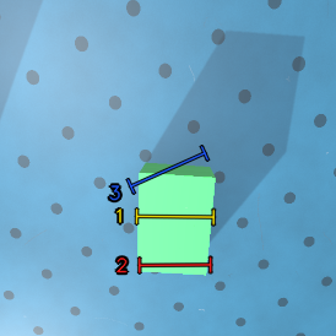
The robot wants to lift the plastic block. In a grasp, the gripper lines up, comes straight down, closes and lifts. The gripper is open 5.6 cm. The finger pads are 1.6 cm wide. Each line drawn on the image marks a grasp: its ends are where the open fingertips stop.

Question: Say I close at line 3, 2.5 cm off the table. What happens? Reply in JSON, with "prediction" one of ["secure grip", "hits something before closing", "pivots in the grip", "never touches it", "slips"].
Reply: {"prediction": "slips"}
